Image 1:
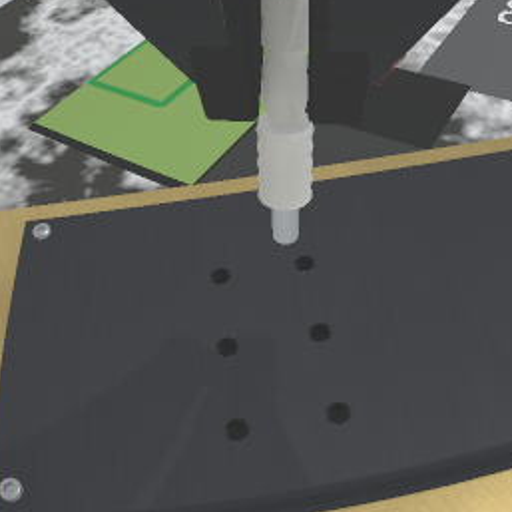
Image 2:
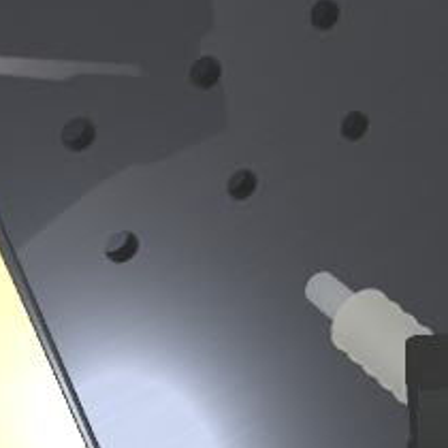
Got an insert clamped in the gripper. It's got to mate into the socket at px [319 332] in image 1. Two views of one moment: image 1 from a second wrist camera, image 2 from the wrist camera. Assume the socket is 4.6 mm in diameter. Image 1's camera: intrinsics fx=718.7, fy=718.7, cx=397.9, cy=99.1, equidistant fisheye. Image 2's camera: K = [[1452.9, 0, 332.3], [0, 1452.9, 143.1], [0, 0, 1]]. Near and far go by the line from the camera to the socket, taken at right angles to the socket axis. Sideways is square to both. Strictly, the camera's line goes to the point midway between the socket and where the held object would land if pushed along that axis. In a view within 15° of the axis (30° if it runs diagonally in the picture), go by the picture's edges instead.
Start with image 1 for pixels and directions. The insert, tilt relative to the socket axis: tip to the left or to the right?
left
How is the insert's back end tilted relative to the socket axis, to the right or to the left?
right
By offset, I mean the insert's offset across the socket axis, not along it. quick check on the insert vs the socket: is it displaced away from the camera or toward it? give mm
toward the camera, 6.1 mm
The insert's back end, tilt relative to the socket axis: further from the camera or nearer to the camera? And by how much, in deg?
further, 4°
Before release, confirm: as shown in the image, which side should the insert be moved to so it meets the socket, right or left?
Right
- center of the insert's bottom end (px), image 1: (285, 236)
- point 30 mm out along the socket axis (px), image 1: (306, 225)
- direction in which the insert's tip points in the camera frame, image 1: [-0.08, 0.87, 0.49]
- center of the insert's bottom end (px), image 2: (318, 286)
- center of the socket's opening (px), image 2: (242, 184)
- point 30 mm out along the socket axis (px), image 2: (349, 274)
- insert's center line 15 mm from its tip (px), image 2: (394, 348)
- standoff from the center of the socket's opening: 34.2 mm
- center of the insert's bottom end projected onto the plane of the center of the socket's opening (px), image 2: (197, 180)
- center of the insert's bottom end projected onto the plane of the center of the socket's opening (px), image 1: (304, 359)
